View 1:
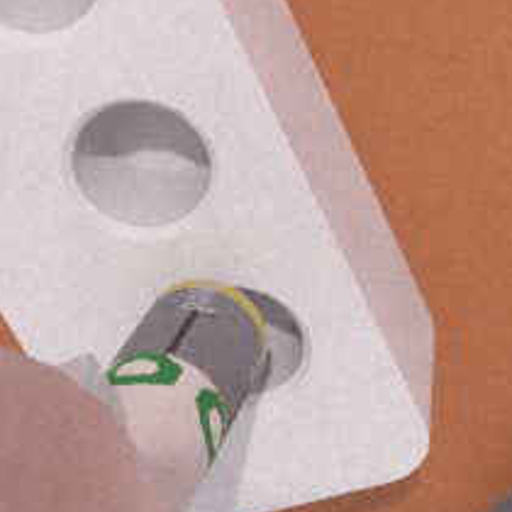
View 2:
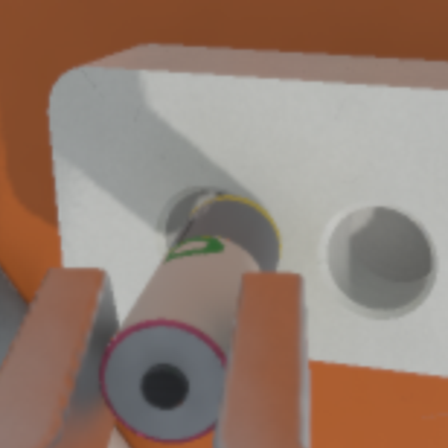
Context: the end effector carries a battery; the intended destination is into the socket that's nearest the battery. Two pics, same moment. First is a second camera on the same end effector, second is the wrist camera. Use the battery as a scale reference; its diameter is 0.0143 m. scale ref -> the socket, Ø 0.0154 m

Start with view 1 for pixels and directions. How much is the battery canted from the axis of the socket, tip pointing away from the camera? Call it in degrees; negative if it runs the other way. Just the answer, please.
9.9
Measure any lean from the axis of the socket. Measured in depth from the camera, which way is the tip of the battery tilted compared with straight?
Away from the camera
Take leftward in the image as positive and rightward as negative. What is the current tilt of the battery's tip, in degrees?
-8.0°
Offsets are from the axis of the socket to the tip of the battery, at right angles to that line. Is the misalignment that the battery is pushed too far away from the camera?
No
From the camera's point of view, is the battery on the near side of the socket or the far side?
The near side.
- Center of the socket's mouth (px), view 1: (236, 348)
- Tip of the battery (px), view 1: (206, 336)
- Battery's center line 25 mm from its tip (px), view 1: (145, 436)
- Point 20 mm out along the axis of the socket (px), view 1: (212, 459)
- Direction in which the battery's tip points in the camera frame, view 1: [0.32, -0.45, 0.84]
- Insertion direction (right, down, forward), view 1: [0.21, -0.62, 0.75]
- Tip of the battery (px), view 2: (232, 243)
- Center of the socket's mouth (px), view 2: (210, 244)
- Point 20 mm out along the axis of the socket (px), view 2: (154, 289)
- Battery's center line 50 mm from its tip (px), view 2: (165, 384)
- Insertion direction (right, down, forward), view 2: [0.27, -0.43, 0.86]
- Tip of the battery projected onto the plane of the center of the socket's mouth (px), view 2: (238, 238)
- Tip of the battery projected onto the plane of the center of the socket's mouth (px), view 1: (210, 323)
